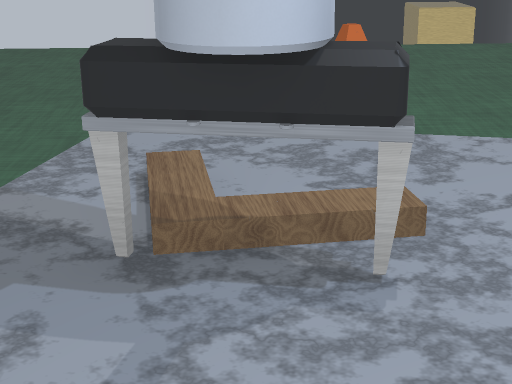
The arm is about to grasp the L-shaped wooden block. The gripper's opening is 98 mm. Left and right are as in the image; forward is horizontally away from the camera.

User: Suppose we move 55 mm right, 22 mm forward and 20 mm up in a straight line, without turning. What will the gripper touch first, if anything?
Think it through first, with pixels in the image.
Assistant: Path of the gripper's tip: [248, 262] to [381, 196]
Height above the table: 3 mm to 23 mm
After 10 mm, a finger hits the L-shaped wooden block at [151, 223].
Answer: The L-shaped wooden block
